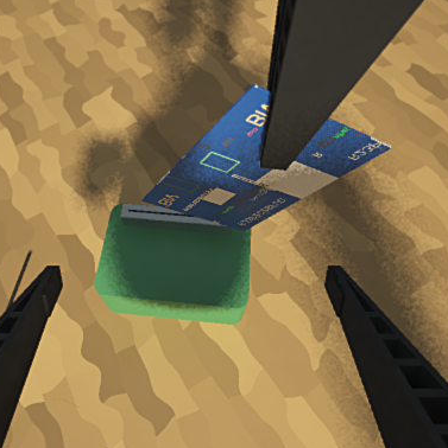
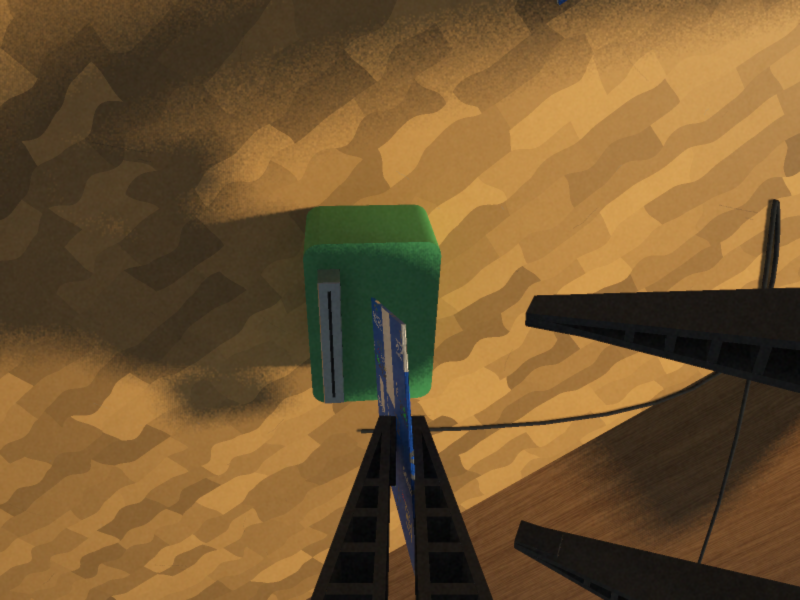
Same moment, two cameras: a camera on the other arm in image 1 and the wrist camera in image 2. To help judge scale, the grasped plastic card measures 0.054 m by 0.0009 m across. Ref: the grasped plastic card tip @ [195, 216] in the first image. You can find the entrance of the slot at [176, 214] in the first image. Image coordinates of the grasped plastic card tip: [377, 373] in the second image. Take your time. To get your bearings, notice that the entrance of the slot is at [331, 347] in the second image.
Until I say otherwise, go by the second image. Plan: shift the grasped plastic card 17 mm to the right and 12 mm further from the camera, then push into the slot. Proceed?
No. That move goes the wrong way. Tilt the grasped plastic card's tail end 29° further from the camera, pivoting on its leading end. Move the grasped plastic card 17 mm to the left and 12 mm further from the camera. Then guide it straight in.
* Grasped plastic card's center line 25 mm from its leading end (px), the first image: [223, 195]
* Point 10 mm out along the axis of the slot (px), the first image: [175, 206]
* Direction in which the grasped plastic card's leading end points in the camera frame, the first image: [-0.46, 0.42, 0.78]
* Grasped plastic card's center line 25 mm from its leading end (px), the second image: [383, 389]
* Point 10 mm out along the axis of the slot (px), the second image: [331, 363]
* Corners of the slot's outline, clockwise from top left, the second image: [327, 293], [330, 293], [335, 395], [332, 395]
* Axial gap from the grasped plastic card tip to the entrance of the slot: 32 mm
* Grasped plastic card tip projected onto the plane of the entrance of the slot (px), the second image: [371, 321]
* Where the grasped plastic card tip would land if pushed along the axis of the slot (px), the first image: [196, 243]

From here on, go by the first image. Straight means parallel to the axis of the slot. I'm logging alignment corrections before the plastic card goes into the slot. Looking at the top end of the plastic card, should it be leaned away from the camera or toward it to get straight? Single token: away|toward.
away

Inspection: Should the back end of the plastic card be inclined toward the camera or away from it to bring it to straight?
The back end should be inclined 6° away from the camera.
